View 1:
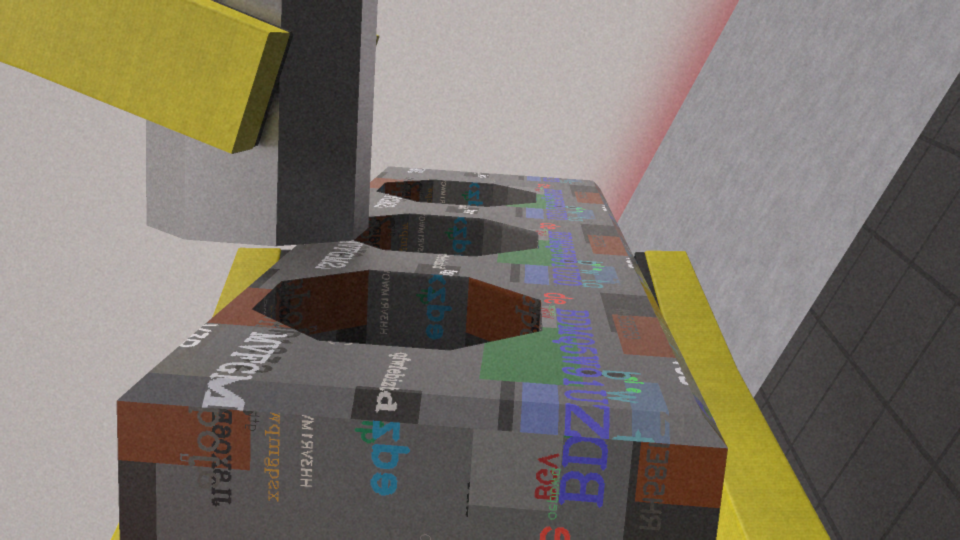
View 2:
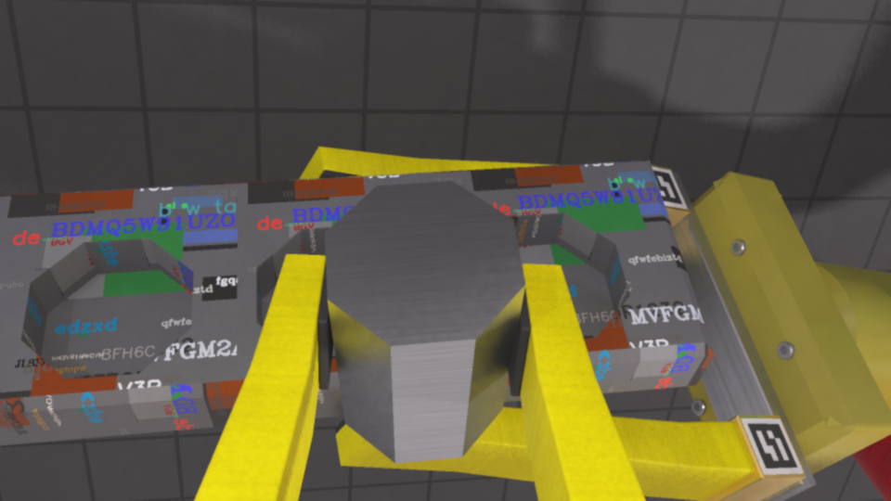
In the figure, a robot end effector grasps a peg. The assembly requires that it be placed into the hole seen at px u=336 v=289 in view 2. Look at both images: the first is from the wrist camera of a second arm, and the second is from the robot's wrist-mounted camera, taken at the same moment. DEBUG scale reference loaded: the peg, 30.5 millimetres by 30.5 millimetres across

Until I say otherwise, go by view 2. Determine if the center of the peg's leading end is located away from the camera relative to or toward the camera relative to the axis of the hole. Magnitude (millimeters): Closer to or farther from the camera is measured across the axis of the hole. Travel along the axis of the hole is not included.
Toward, 24 mm
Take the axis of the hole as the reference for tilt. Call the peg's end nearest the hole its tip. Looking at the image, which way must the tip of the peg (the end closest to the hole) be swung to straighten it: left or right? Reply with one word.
left
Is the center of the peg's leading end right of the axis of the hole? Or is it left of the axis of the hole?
Right
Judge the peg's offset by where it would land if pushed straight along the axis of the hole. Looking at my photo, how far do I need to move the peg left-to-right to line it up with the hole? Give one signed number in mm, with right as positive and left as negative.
-17 mm
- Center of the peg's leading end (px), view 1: (261, 226)
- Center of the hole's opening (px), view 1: (438, 232)
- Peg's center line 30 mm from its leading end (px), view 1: (265, 23)
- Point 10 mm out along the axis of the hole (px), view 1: (441, 173)
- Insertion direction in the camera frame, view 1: [-0.06, 0.97, 0.23]
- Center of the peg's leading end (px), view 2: (421, 387)
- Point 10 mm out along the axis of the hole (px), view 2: (334, 262)
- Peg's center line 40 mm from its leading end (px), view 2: (423, 274)
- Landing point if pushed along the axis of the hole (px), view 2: (420, 391)
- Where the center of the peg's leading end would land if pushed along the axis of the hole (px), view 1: (261, 239)
